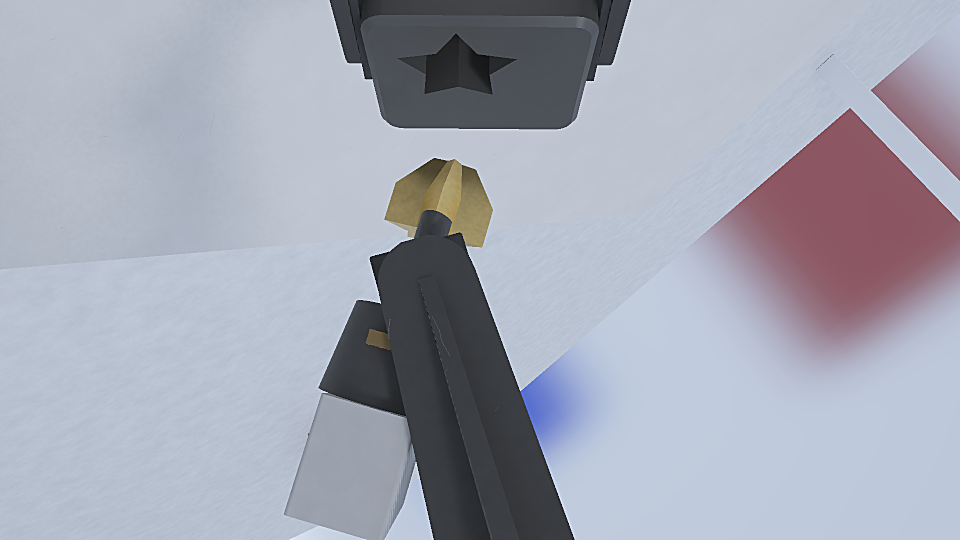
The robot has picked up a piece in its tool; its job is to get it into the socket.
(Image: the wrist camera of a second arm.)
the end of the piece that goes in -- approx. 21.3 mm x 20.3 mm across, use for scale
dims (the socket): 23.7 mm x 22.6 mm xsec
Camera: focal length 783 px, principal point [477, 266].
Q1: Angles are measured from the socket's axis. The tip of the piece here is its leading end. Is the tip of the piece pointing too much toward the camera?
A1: Yes

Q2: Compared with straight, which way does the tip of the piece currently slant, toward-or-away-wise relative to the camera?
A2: Toward the camera

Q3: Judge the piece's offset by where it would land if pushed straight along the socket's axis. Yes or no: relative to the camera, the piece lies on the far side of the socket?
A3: Yes

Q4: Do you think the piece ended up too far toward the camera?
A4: No

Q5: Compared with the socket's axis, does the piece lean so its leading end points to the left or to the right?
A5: right

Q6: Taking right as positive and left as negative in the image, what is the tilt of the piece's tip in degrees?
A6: 15°
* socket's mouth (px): [457, 69]
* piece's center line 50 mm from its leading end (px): [387, 391]
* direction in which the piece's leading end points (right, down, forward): [0.27, -0.95, 0.16]
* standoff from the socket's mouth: 14.0 mm
